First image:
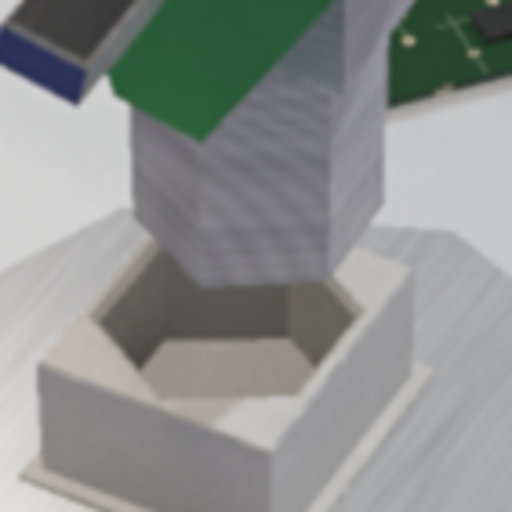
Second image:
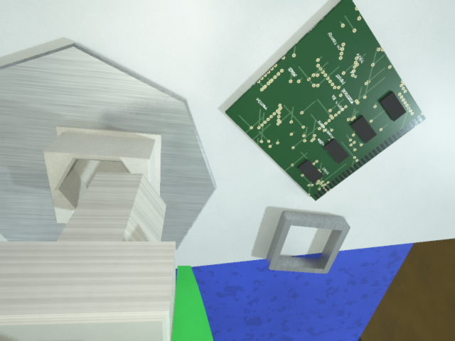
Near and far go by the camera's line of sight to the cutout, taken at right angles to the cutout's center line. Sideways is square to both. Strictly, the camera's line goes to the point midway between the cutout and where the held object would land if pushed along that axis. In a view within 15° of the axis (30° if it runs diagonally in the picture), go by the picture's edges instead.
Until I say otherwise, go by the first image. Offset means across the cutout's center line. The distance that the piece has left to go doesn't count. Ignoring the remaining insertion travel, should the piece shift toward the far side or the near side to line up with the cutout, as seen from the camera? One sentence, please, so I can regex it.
It should shift toward the near side.

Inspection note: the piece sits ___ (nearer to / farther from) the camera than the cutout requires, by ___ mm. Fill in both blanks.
Farther from, 9.0 mm

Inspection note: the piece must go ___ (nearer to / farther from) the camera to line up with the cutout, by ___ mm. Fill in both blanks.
Nearer to, 9.0 mm

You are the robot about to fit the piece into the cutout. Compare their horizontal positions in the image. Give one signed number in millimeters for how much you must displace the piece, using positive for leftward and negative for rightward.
+3.6 mm

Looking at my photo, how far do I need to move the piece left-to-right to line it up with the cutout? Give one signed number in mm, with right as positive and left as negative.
-3.6 mm

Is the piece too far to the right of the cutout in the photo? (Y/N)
Y

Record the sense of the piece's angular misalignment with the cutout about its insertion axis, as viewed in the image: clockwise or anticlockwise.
anticlockwise
